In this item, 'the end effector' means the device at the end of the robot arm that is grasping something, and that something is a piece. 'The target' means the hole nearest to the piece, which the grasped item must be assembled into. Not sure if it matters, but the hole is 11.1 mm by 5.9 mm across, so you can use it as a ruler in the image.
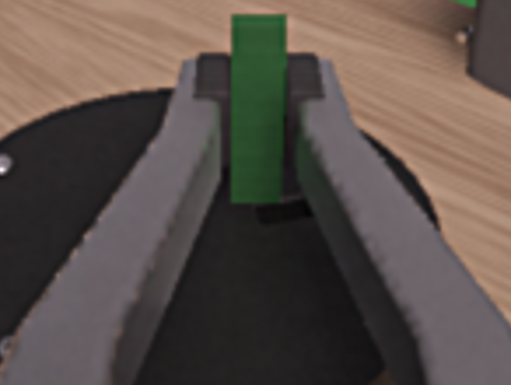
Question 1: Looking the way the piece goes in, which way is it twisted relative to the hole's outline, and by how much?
Clockwise, 15.9°
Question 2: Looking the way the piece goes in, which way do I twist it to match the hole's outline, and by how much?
Counterclockwise, 15.9°
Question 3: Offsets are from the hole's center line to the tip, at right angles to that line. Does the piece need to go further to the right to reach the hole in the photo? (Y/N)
Y
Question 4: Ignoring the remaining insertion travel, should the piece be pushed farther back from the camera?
No.
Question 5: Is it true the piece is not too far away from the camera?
No
